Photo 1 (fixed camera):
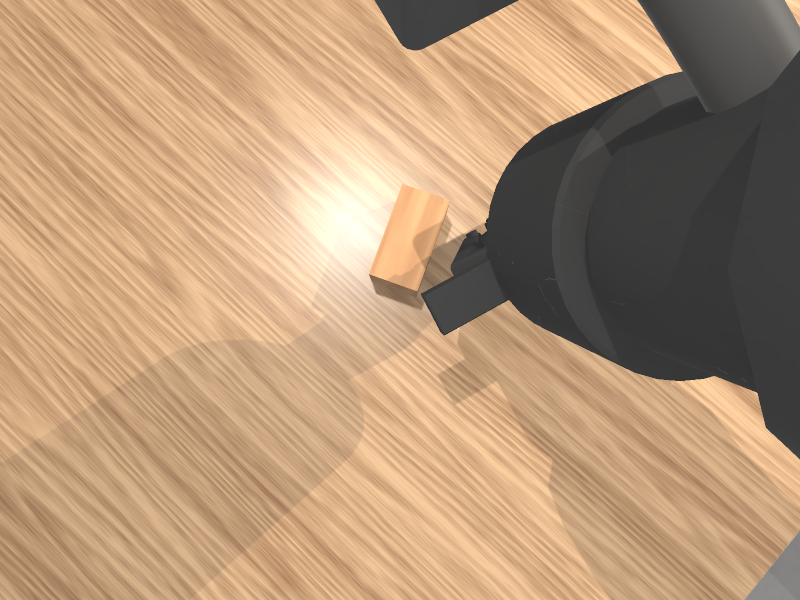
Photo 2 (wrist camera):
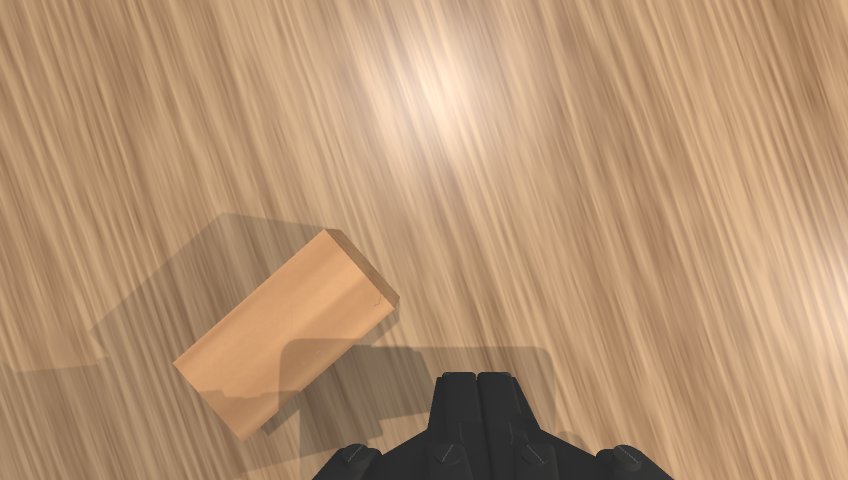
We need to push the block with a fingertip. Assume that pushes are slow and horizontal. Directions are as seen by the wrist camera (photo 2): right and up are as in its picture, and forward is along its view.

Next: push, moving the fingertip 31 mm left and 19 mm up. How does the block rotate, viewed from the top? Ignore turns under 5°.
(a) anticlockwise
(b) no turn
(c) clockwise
a

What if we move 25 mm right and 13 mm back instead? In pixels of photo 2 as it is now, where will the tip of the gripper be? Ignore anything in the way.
(612, 422)

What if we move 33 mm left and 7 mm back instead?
(318, 413)
